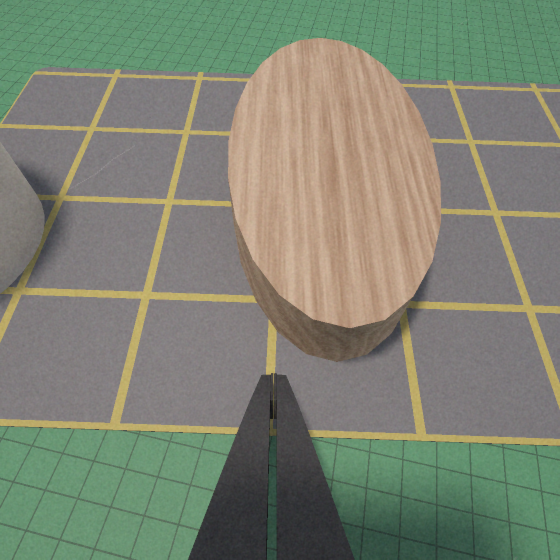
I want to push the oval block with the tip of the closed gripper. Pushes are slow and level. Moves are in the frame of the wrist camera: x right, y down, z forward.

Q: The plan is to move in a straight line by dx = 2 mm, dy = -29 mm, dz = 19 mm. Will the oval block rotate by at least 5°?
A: No
